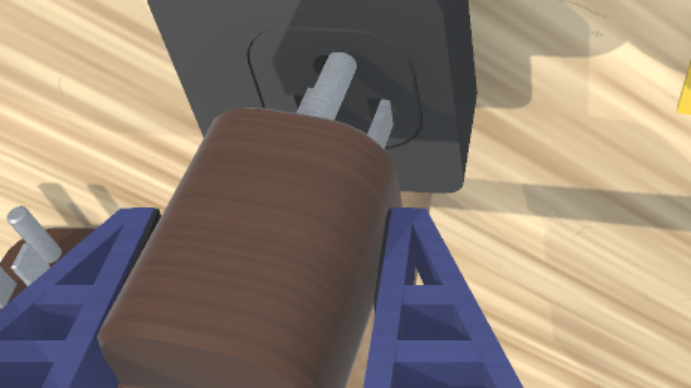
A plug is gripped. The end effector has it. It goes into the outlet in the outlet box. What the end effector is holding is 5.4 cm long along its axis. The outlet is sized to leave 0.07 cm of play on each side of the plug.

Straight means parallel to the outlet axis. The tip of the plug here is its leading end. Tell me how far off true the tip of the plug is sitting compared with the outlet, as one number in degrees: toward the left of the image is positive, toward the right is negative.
-6°
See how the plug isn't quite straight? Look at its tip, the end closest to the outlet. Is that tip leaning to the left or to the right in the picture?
Right
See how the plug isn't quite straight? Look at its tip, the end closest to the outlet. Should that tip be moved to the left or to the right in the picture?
Left
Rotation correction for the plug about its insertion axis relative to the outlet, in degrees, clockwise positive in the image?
-2
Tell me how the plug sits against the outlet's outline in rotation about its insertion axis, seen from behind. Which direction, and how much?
Clockwise, 2 degrees
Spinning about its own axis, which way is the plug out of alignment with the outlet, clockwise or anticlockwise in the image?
It's out clockwise.
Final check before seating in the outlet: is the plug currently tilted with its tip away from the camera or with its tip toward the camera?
It is tilted with its tip 2° toward the camera.
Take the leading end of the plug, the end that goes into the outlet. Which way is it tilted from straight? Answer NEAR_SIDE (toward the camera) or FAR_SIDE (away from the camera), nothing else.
NEAR_SIDE
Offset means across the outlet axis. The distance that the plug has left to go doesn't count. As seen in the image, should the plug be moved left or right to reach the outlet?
Left
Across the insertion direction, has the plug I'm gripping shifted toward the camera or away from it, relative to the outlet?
It has shifted toward the camera.
